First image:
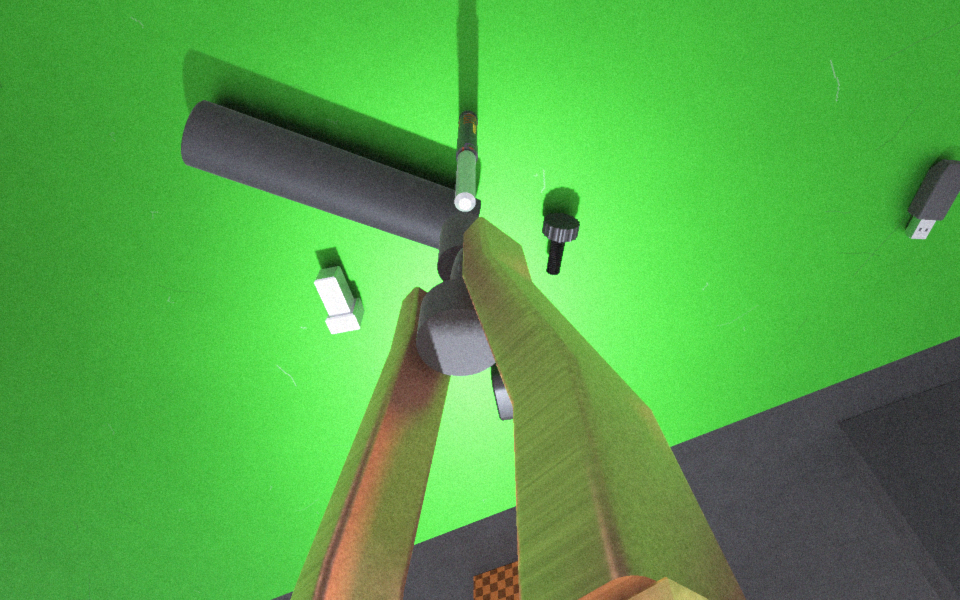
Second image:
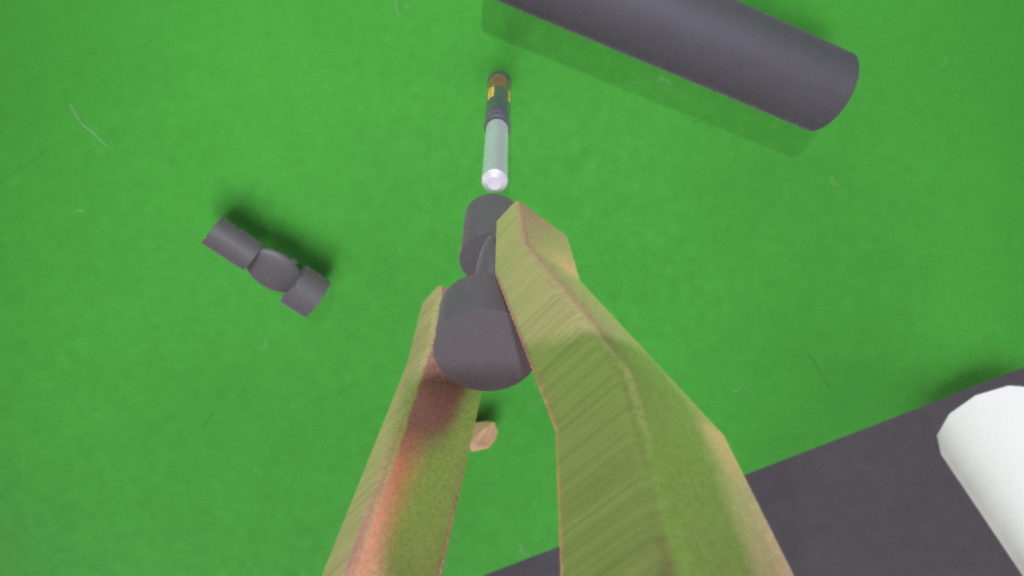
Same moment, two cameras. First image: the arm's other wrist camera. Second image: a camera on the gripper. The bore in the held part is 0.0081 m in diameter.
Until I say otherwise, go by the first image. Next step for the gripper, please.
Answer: It's lined up and straight, so guide it straight on.
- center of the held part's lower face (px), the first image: (463, 233)
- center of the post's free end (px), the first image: (465, 204)
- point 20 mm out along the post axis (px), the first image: (463, 231)
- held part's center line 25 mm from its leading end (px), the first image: (462, 275)
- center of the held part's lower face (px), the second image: (492, 218)
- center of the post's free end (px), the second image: (494, 183)
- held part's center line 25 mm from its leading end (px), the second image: (490, 269)
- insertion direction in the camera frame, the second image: [0.00, -0.56, 0.83]
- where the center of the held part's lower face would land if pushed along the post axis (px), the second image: (494, 183)
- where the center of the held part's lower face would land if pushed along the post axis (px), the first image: (465, 204)
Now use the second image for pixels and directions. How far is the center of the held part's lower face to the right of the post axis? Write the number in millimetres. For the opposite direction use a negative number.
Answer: 0.0
